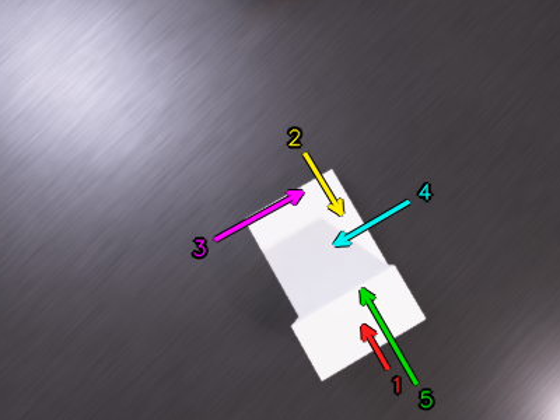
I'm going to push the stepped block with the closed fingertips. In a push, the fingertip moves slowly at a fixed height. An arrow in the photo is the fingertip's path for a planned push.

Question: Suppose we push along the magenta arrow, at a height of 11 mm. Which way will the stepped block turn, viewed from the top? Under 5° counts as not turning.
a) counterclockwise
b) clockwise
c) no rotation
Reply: b
